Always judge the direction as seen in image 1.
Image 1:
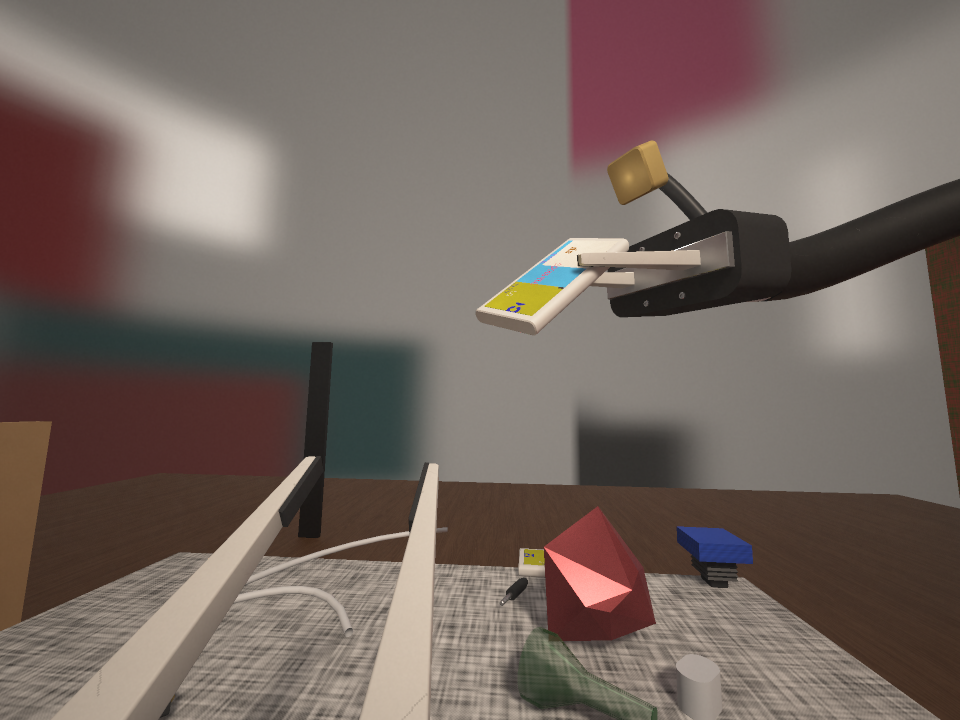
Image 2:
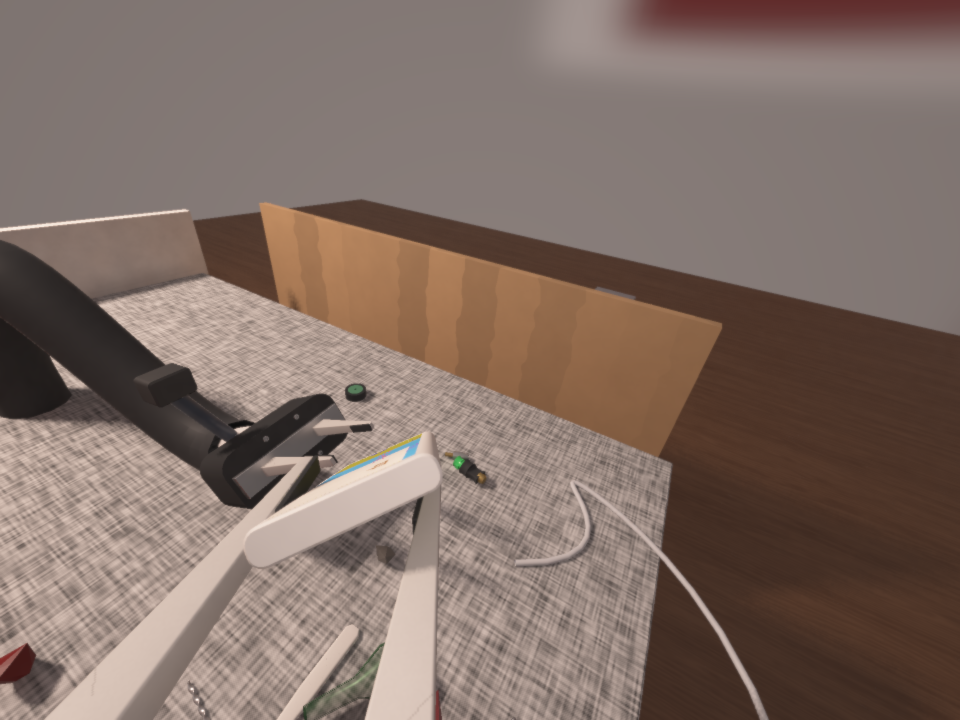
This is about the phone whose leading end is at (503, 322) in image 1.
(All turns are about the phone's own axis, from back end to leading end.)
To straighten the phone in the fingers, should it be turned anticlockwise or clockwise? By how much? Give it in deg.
Anticlockwise, 26°
